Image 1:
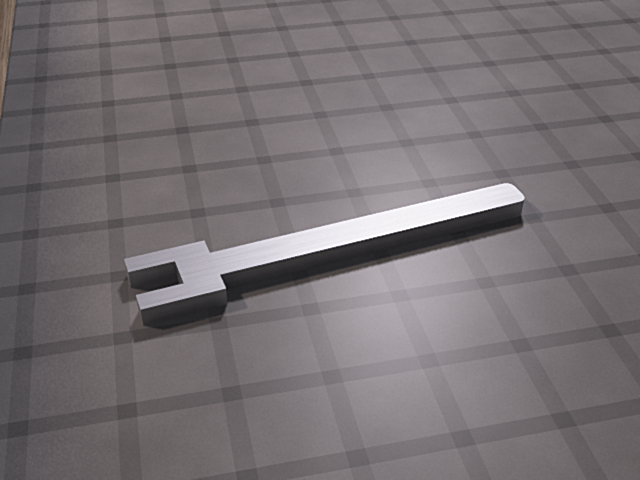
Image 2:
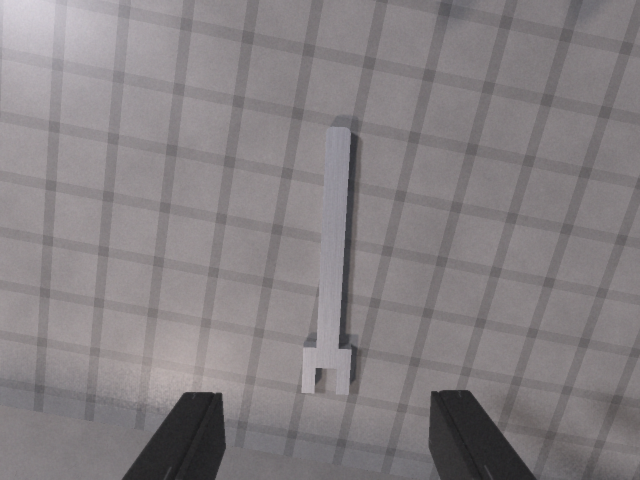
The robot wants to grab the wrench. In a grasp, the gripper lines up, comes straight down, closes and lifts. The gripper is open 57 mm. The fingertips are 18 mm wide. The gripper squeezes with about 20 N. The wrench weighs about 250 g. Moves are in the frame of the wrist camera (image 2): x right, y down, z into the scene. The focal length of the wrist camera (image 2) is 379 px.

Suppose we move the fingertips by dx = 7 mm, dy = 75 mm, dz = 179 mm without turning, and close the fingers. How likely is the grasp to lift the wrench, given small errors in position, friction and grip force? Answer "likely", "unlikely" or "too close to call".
unlikely

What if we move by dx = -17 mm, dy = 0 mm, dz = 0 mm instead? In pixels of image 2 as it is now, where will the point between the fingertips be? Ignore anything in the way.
(267, 419)

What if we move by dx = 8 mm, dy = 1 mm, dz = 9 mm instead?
(353, 409)

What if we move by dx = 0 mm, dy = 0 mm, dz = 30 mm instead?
(324, 379)

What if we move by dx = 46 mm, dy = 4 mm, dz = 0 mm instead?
(491, 432)
